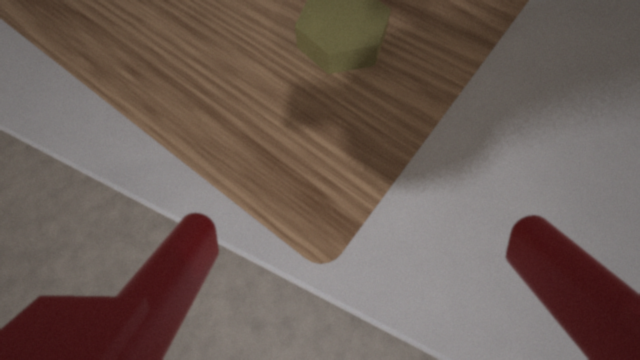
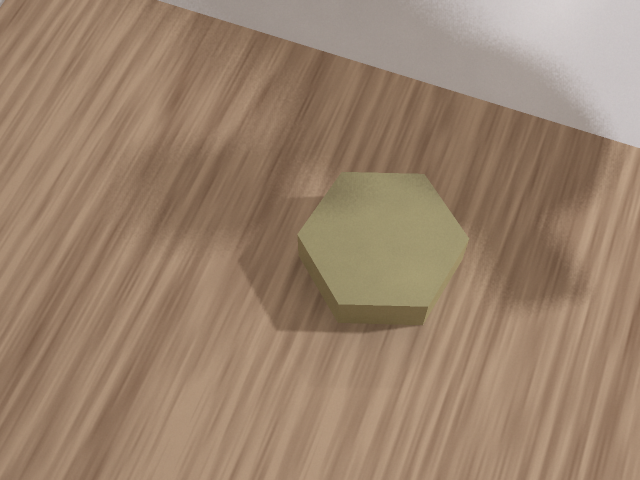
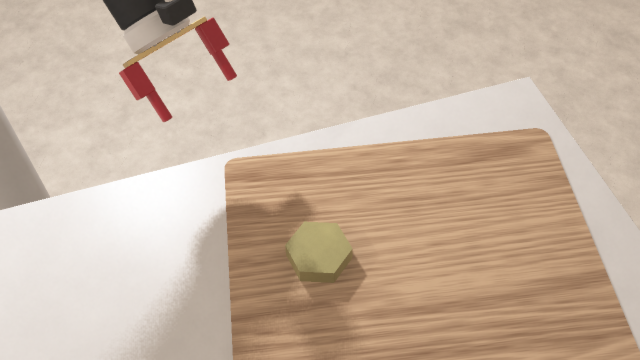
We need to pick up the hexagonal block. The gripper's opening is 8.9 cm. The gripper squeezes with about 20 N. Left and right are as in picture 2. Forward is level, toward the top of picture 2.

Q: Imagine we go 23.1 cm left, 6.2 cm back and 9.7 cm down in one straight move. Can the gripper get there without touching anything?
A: Yes.
